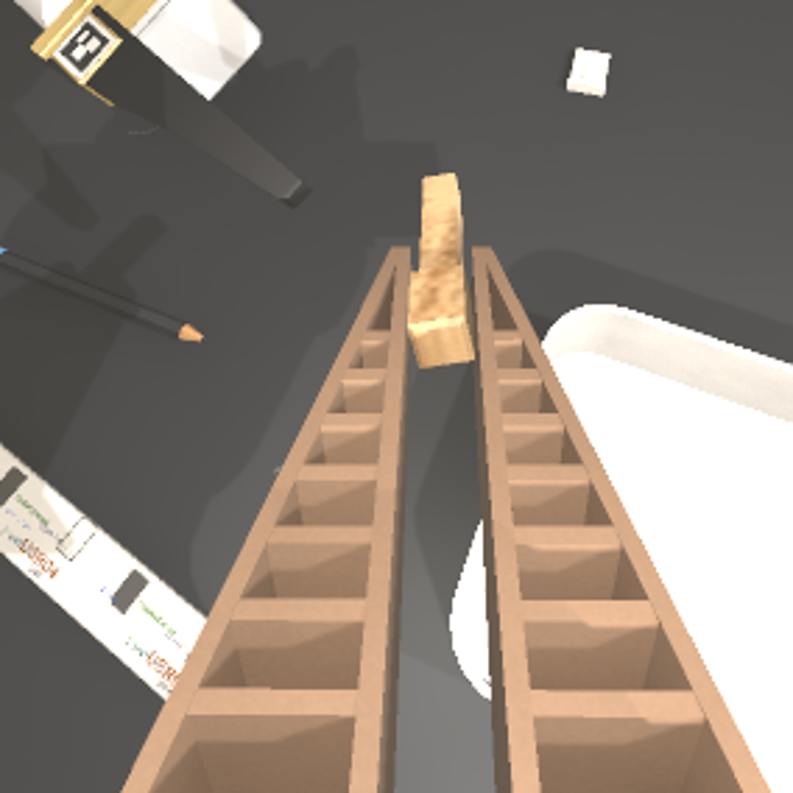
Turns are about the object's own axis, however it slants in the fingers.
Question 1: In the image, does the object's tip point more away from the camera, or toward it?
Away
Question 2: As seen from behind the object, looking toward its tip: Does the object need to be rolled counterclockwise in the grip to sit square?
No
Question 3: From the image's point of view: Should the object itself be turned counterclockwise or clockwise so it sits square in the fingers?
Clockwise
